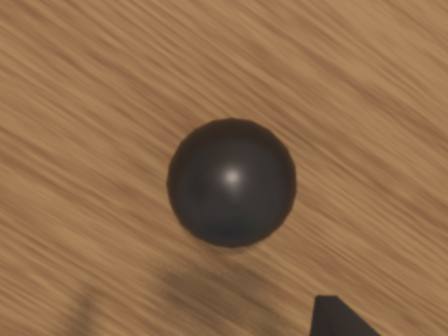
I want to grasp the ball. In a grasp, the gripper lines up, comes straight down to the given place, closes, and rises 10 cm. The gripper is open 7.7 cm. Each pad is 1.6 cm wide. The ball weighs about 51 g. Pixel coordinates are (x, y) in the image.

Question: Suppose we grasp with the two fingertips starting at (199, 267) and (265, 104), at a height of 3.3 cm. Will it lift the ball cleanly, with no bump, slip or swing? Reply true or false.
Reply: true
